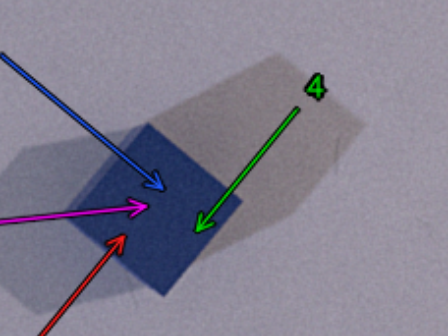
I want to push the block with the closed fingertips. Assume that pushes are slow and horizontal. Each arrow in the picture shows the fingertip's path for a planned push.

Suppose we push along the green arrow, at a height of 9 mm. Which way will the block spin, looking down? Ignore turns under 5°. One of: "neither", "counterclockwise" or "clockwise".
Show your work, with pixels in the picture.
The push goes from [297, 109] to [197, 230].
In the picture, it goes mostly down.
The center of mass is at [147, 208].
The push's line passes right of the center of mass.
Pushing down, right of the center of mass, turns it clockwise.
Answer: clockwise
